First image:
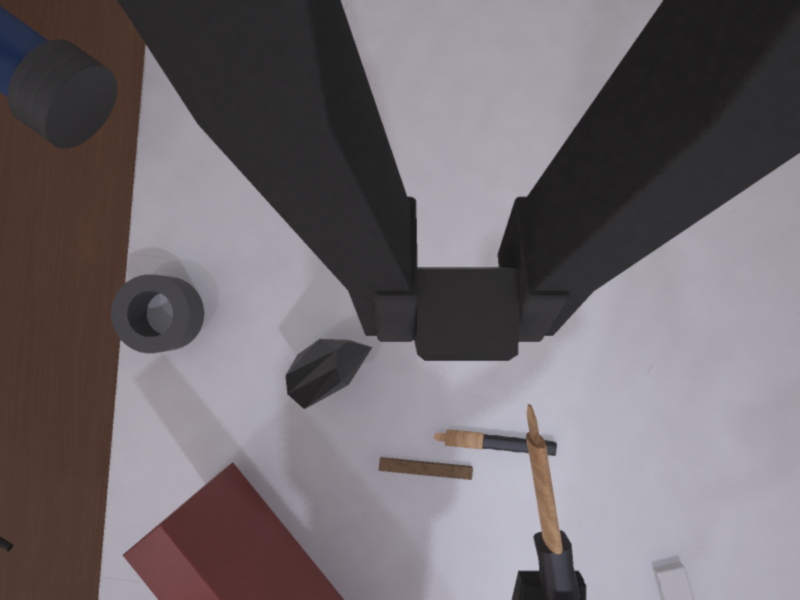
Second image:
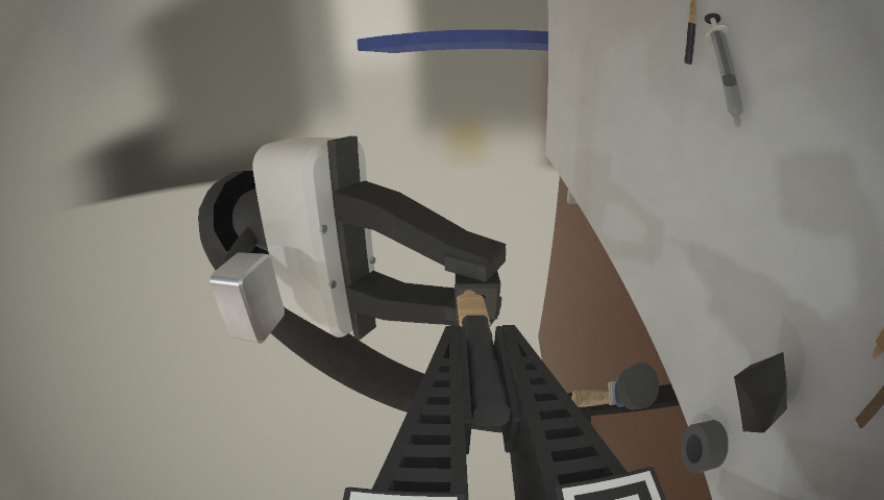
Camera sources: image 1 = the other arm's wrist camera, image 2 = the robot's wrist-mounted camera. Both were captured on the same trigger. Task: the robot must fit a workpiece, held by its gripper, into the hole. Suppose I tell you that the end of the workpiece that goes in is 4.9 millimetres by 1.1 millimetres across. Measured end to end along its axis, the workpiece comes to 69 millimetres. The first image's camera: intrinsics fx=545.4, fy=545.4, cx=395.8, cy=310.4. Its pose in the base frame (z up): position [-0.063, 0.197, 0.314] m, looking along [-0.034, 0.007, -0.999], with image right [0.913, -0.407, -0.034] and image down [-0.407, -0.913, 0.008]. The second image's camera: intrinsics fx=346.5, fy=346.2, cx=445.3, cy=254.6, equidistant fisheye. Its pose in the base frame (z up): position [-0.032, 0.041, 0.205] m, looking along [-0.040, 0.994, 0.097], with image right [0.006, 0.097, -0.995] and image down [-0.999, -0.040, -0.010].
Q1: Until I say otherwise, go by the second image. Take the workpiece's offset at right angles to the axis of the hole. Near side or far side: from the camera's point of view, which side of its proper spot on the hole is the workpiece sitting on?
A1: Near side
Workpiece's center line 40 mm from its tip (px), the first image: [561, 597]
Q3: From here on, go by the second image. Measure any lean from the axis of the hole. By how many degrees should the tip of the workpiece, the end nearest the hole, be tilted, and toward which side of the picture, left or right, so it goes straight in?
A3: 2° to the right
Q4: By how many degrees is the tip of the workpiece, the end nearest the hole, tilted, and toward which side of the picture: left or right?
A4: 2° to the left
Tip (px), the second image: [468, 290]
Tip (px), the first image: [530, 405]
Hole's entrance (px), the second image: [479, 296]
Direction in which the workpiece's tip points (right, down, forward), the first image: [-0.18, -0.98, -0.11]
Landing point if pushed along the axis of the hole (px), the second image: [467, 278]
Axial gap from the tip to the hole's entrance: 9 mm
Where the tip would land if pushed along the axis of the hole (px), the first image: [531, 357]
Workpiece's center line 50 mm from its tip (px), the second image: [482, 365]
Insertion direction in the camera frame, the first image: [0.00, -1.00, -0.10]
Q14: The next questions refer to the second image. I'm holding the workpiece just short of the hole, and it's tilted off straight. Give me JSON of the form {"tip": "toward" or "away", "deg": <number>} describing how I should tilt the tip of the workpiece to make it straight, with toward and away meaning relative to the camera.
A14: {"tip": "toward", "deg": 10}
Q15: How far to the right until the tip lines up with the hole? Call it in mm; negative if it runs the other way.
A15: 4
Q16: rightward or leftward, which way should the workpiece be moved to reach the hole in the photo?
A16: rightward
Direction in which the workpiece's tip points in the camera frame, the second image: [-0.01, -0.28, 0.96]
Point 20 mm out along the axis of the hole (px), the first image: [479, 450]
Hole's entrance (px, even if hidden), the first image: [480, 352]
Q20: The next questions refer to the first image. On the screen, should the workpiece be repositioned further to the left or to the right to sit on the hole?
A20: It should be repositioned further to the left.
